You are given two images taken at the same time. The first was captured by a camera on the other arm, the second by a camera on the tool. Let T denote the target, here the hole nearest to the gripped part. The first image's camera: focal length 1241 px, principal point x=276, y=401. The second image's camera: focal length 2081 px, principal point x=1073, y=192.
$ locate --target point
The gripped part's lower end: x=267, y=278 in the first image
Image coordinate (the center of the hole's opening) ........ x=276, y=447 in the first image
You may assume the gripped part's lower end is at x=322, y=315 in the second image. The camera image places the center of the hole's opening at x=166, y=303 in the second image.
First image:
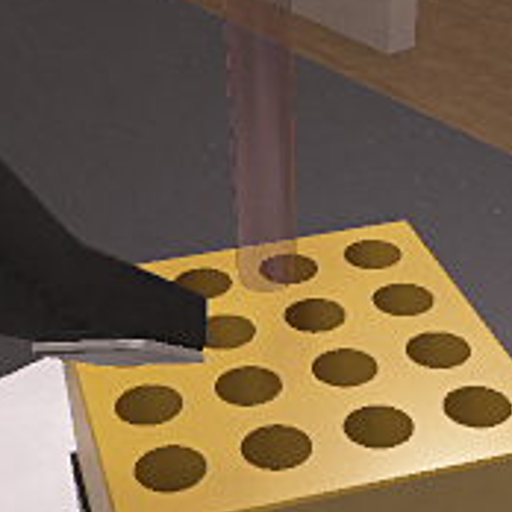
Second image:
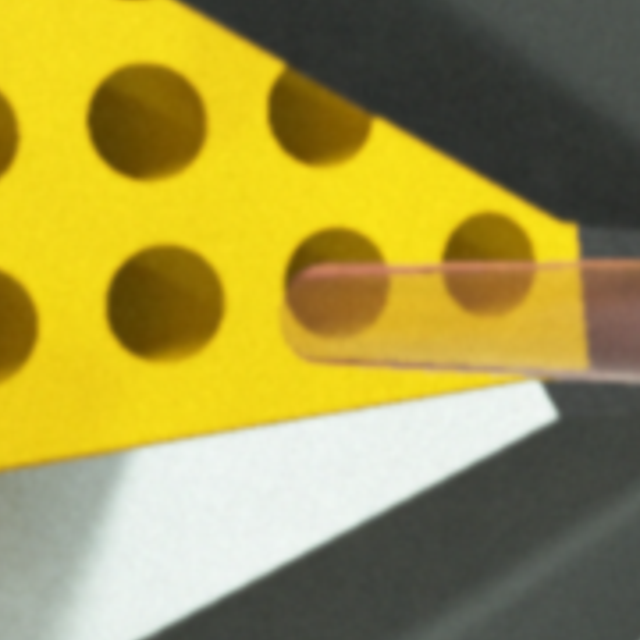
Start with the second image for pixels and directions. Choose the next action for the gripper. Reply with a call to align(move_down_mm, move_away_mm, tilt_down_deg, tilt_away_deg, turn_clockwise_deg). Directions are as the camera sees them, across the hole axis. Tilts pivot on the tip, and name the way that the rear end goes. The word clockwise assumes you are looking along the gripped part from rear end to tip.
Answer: align(-1.1, 0.8, 0, 0, 0)

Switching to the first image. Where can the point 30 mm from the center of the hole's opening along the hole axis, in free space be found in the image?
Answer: x=272, y=321

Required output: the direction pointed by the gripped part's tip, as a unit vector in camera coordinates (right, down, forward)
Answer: [0.02, 0.79, 0.61]

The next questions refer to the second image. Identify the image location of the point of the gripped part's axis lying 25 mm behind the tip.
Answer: x=447, y=317

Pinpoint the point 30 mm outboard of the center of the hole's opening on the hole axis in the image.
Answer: x=285, y=304

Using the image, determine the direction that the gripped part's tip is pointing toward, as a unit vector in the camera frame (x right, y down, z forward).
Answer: [-0.73, 0.03, 0.69]

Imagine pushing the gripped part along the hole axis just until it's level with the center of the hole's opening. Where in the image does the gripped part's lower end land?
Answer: x=159, y=312

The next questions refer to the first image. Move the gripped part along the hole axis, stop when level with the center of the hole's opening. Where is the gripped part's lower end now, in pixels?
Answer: x=273, y=450
